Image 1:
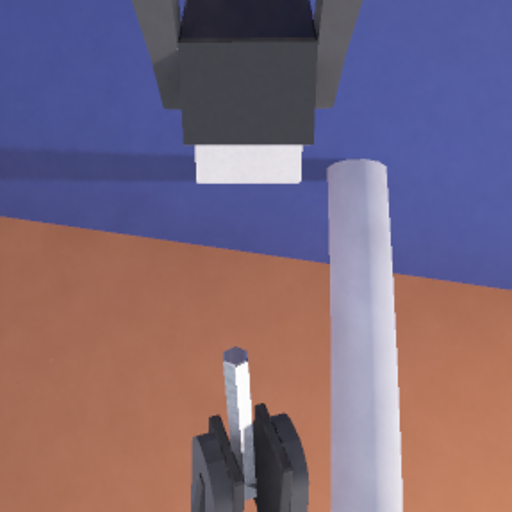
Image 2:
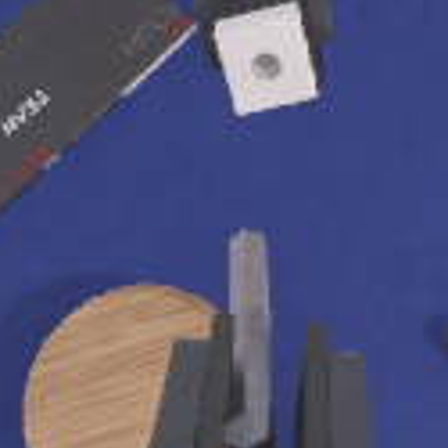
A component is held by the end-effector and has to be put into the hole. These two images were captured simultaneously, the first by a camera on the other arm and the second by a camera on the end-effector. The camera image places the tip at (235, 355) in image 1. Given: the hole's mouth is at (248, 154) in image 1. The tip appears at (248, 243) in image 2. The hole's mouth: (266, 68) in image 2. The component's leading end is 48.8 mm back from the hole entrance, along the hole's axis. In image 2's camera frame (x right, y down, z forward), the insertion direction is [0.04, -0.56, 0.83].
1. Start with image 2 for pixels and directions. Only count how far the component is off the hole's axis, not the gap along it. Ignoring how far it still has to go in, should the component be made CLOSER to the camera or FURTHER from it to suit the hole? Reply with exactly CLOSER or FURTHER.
CLOSER

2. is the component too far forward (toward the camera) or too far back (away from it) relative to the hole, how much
too far back, 5.2 mm

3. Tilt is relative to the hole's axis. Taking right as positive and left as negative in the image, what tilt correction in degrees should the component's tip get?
2.3°

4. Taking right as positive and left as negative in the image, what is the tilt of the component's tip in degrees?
-2.3°

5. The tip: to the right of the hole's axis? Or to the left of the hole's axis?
left

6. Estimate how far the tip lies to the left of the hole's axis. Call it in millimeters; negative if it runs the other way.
1.4
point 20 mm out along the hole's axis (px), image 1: (249, 254)
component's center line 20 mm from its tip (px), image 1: (240, 425)
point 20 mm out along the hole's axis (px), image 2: (264, 117)
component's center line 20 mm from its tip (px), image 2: (249, 336)
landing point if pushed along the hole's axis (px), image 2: (257, 94)
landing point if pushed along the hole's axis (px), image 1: (230, 138)

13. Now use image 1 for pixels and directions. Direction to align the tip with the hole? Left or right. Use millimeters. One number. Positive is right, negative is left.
2.8
